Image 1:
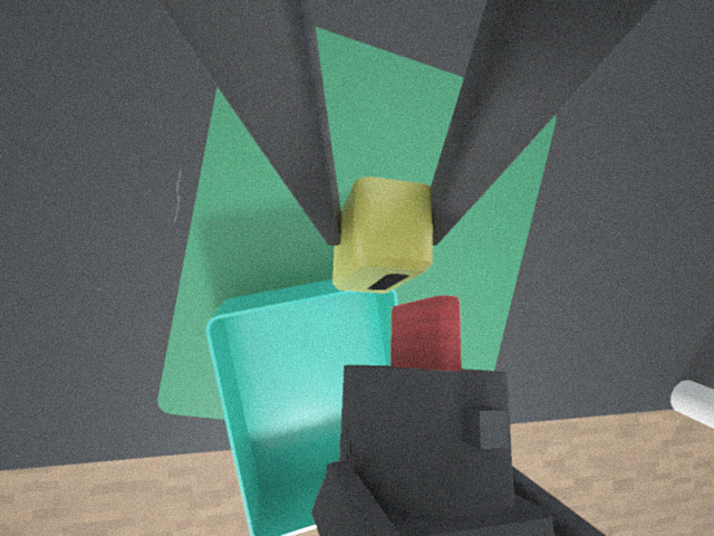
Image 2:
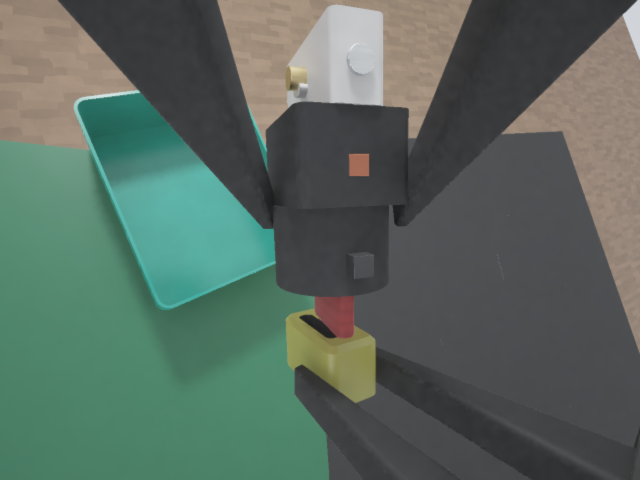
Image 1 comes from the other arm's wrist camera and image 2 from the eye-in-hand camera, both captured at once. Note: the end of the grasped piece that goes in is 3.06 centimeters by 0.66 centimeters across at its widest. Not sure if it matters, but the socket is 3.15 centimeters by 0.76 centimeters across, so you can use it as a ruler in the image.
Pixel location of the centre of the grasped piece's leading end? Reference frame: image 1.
(421, 302)
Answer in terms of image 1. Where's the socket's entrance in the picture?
(386, 283)
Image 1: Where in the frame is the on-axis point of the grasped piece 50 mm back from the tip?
(422, 493)
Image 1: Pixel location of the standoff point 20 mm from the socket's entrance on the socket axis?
(385, 341)
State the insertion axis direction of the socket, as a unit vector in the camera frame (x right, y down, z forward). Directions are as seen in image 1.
[0.03, -0.97, 0.23]
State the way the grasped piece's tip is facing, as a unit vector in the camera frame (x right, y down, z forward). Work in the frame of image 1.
[0.04, -0.97, 0.23]
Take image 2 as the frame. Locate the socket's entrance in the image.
(318, 325)
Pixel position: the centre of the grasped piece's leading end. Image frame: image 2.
(332, 323)
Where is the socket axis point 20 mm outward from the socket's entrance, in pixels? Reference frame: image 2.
(317, 284)
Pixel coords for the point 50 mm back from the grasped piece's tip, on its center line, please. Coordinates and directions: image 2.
(330, 199)
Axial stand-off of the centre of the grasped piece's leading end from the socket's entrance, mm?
9.3 mm
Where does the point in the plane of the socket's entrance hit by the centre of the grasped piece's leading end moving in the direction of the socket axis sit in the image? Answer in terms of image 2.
(333, 345)
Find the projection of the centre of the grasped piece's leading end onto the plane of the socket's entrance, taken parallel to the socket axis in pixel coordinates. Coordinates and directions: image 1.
(421, 271)
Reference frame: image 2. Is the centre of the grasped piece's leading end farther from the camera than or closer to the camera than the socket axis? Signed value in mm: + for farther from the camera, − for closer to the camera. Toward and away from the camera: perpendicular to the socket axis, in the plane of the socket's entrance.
-21.0
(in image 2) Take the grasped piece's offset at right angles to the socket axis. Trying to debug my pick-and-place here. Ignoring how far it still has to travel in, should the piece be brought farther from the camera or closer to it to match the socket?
Farther
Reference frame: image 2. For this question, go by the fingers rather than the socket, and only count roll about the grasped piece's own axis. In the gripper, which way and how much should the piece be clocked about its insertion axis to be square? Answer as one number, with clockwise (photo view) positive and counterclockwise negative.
19°
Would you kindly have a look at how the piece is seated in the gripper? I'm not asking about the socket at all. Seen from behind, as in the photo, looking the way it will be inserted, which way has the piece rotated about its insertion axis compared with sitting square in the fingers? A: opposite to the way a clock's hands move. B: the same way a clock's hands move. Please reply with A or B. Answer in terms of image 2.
A
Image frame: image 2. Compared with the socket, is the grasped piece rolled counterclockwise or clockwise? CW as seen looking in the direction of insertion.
clockwise
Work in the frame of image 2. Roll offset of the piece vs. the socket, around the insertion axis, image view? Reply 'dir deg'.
cw 10
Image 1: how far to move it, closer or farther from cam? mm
farther, 18.7 mm
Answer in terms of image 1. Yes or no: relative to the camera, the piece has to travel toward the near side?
No
